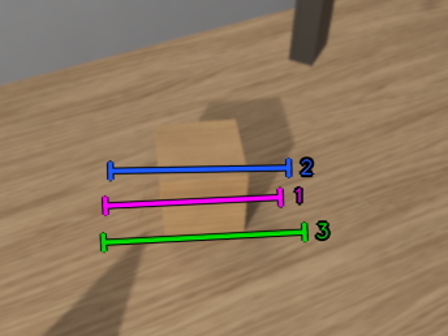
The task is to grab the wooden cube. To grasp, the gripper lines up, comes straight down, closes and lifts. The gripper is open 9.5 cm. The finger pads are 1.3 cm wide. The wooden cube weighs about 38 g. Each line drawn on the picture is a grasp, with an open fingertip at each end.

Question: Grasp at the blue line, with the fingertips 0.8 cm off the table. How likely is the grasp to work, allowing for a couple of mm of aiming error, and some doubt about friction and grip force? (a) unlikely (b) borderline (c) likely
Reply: c
